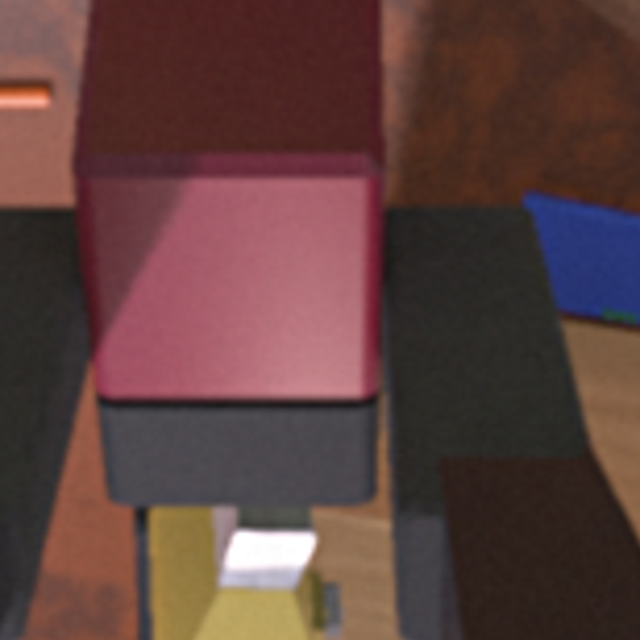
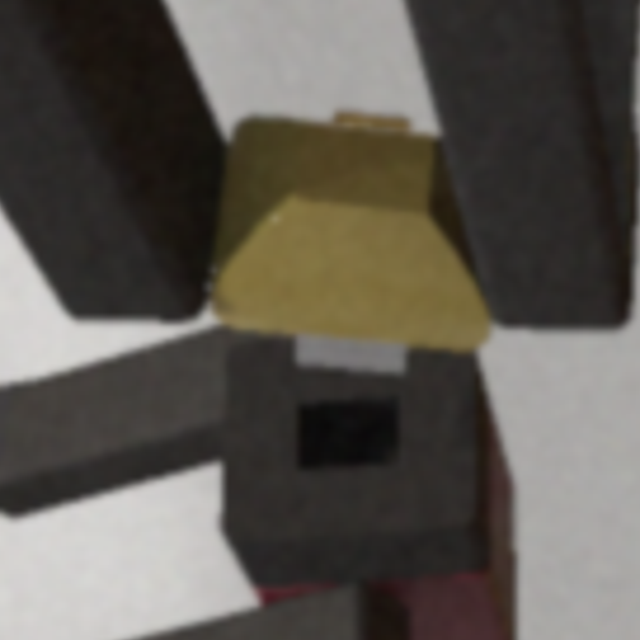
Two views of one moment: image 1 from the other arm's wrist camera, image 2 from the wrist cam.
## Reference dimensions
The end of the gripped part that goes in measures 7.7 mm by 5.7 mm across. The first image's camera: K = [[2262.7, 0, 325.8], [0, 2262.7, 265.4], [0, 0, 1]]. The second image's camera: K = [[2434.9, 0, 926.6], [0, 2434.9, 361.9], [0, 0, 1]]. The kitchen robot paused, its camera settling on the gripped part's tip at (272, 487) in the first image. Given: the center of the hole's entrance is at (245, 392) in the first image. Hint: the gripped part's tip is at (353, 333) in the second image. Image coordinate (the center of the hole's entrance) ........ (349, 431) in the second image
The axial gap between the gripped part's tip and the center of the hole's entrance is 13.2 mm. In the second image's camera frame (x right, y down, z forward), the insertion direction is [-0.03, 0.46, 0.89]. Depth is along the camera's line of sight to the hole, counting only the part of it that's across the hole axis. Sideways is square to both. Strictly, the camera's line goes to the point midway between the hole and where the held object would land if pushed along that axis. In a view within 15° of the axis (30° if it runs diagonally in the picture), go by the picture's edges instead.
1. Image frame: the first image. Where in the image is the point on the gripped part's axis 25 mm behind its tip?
(222, 631)
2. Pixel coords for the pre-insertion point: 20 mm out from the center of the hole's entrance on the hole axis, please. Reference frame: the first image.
(251, 574)
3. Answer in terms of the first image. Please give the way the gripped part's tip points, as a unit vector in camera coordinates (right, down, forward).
[0.18, -0.55, -0.82]
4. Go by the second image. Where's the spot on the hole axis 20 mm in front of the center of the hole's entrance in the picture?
(300, 309)
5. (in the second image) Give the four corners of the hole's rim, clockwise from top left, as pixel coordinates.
(299, 401), (400, 394), (400, 462), (297, 469)
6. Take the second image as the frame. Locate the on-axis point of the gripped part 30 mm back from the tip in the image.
(364, 186)
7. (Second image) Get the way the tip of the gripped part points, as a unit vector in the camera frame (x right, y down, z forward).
[-0.24, 0.30, 0.92]
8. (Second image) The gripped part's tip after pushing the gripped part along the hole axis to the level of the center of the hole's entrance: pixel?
(382, 411)
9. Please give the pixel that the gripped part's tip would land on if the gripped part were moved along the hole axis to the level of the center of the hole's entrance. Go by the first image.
(269, 364)
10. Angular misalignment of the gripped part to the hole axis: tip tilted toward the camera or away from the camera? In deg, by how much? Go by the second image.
Away, 13.6°
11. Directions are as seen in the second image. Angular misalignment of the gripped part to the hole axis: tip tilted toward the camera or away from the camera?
Away
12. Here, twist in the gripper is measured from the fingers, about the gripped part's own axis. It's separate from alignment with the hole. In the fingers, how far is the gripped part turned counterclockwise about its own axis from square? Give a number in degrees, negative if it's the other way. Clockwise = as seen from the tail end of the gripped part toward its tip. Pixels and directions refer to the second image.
-1.0
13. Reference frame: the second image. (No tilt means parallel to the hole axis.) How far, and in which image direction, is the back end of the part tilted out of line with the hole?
7.1° to the right
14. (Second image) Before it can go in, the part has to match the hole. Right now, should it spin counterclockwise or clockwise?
counterclockwise
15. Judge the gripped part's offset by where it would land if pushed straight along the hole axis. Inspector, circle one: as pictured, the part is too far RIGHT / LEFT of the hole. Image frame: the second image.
Right
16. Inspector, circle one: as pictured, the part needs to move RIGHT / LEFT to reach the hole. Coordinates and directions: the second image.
Left
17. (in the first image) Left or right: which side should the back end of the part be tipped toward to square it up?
Right
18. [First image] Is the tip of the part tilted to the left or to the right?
The tip is tilted to the right.
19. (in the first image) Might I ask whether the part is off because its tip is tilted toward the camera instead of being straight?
Yes
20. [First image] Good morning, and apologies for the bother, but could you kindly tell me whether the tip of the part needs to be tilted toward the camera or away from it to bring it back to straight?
Away
